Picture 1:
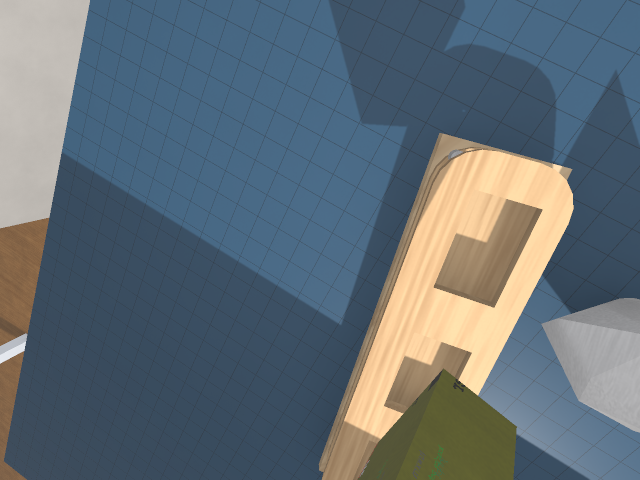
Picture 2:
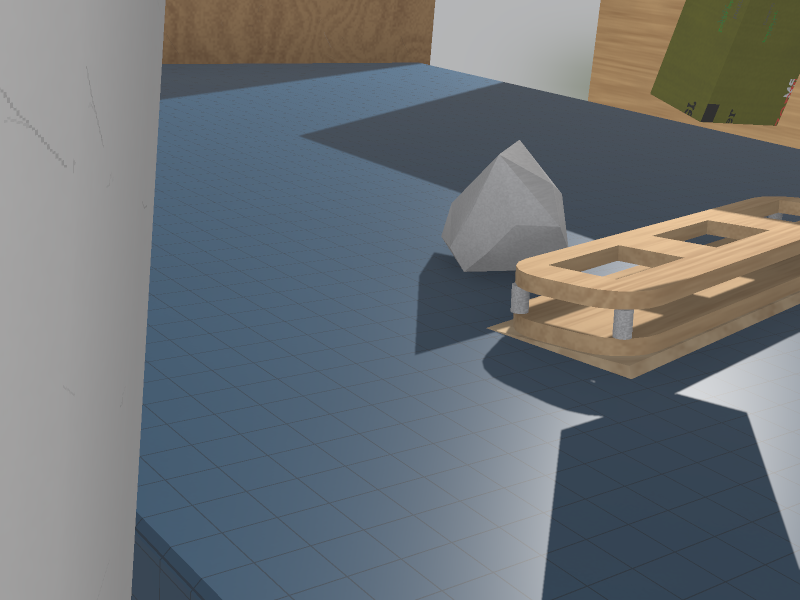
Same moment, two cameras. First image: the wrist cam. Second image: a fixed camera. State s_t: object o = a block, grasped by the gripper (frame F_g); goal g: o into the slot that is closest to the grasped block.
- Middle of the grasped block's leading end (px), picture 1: (439, 435)
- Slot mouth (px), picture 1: (425, 380)
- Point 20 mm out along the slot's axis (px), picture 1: (428, 419)
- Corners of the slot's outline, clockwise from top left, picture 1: (414, 332), (472, 352), (435, 426), (383, 406)
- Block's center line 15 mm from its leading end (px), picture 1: (425, 475)
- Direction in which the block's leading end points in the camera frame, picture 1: [0.51, -0.18, 0.84]
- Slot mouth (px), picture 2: (711, 233)
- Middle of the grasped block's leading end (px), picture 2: (714, 110)
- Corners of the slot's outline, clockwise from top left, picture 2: (652, 235), (707, 220), (769, 230), (716, 247)
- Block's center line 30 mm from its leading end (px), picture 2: (753, 14)
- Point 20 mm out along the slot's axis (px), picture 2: (717, 171)
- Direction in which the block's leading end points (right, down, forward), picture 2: [-0.26, 0.86, 0.43]
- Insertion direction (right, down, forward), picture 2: [-0.03, 0.97, 0.26]
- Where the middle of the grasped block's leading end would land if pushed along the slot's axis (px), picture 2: (701, 240)
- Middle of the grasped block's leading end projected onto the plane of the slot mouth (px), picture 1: (429, 352)

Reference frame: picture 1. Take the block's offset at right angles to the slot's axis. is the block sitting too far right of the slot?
yes

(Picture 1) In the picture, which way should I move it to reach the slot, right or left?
left

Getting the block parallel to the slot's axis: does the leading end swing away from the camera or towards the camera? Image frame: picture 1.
Towards

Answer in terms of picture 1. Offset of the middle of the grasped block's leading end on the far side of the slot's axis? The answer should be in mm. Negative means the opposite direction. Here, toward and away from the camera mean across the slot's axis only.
-12.9

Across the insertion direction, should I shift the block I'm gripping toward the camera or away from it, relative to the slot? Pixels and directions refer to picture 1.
I should shift it away from the camera.

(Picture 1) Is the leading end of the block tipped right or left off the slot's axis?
Right

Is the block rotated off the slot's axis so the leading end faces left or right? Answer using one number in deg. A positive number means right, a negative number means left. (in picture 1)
17

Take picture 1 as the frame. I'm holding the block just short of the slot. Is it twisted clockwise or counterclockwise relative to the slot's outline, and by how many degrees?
Clockwise, 12 degrees.

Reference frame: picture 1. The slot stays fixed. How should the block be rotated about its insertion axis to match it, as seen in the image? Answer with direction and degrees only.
counterclockwise 12 degrees
